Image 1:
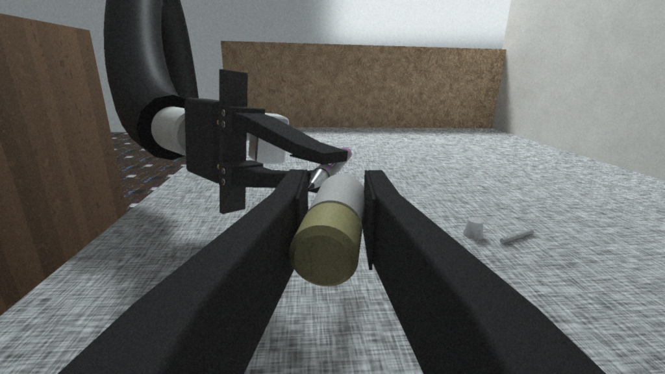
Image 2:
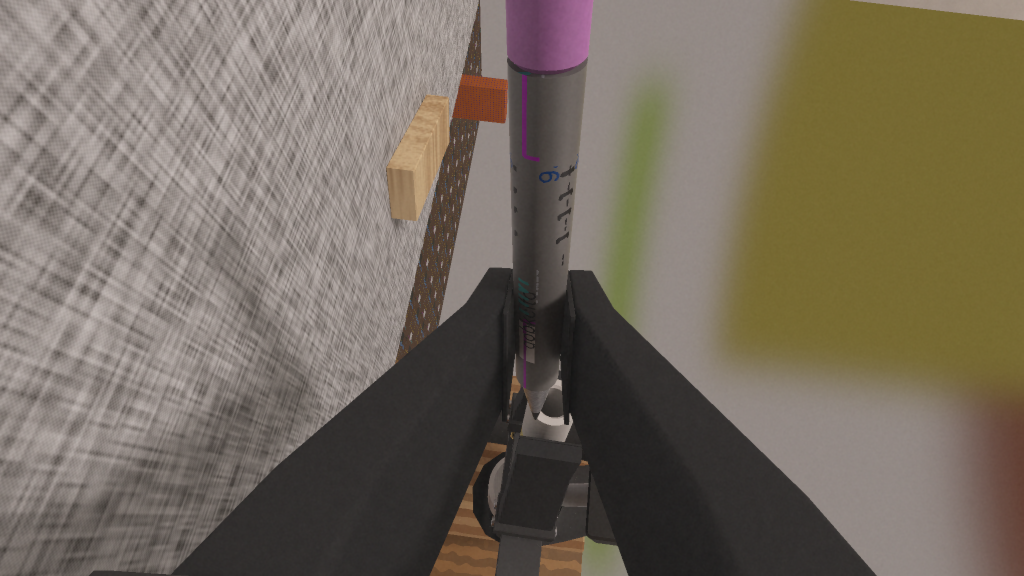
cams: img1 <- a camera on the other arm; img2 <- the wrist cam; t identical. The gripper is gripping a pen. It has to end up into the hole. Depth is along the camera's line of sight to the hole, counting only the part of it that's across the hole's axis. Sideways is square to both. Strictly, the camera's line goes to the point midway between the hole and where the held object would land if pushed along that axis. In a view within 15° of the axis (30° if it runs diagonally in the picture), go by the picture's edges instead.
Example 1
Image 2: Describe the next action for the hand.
Tilt the pen's rear end 6 degrees to the right, pivoting on its leading end. Move the pen 4.0 mm to the right and 20.0 mm away from the viewer. Then guide it straight in.
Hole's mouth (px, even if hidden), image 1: [342, 196]
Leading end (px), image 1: [308, 189]
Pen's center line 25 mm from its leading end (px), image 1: [320, 177]
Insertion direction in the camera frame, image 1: [-0.14, 0.34, -0.93]
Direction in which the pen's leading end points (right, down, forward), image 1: [-0.19, 0.24, -0.95]
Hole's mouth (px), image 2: [553, 401]
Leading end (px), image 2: [535, 418]
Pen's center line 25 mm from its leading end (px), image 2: [537, 373]
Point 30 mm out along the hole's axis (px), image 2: [566, 359]
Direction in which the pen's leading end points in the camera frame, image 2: [0.02, 0.66, 0.75]
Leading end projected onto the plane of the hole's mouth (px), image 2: [526, 449]
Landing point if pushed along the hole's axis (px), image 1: [294, 211]

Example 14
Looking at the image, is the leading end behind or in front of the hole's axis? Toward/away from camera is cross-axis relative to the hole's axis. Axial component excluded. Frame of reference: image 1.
Behind

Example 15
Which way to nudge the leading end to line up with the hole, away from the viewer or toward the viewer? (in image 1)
Toward

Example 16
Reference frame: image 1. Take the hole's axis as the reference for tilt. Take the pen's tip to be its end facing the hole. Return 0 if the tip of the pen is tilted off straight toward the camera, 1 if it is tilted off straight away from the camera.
0

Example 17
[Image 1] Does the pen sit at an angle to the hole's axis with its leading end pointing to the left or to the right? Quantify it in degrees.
Left, 5 degrees
